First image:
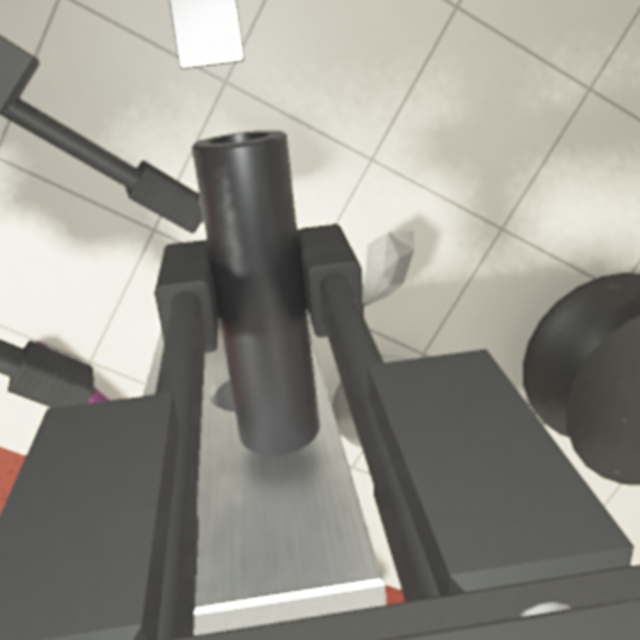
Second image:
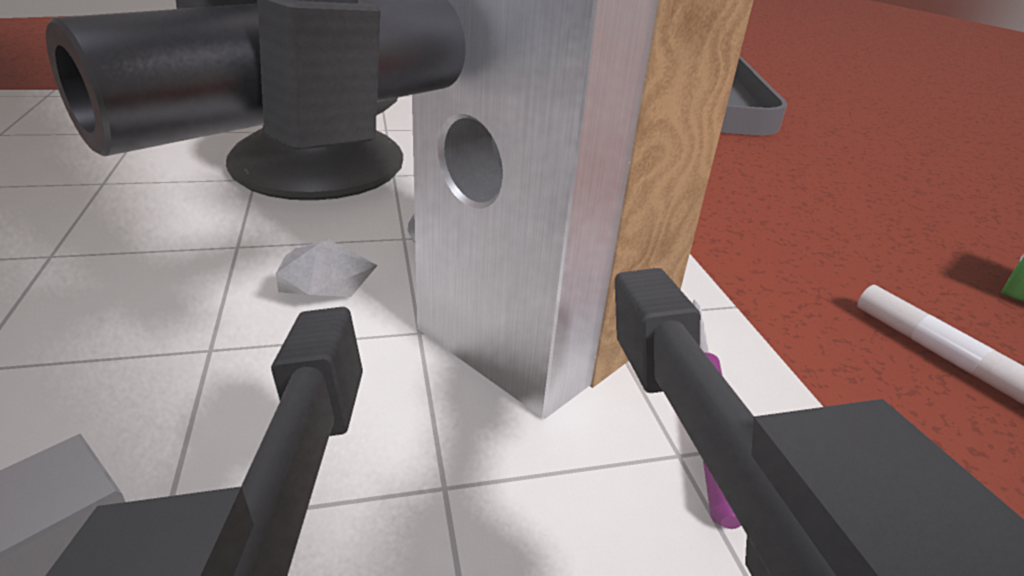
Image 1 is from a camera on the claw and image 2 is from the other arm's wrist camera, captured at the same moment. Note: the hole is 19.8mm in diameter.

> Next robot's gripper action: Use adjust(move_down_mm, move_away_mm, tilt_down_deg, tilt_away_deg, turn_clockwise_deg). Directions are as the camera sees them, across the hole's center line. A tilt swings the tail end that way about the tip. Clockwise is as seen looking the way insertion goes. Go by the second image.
adjust(26.4, 3.8, 1, 1, 0)
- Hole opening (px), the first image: [249, 388]
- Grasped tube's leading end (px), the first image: [279, 427]
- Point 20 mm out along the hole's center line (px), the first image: [240, 322]
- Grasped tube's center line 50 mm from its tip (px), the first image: [250, 221]
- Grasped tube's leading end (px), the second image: [434, 41]
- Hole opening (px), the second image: [468, 162]
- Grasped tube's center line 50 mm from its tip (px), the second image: [196, 74]
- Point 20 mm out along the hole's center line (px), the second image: [399, 184]
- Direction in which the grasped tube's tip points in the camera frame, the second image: [0.67, -0.35, 0.65]
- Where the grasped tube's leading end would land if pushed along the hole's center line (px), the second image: [450, 39]
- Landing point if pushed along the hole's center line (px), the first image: [281, 443]
